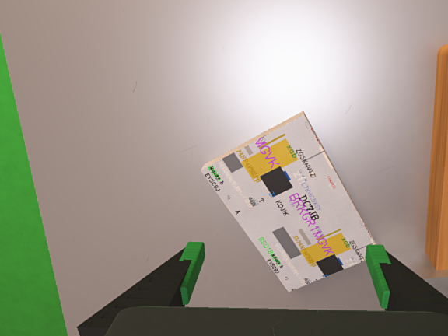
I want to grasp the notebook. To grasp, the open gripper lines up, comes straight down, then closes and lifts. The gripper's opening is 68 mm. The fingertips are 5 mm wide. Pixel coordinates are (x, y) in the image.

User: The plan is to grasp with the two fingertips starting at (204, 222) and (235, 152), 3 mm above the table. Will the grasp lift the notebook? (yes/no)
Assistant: no
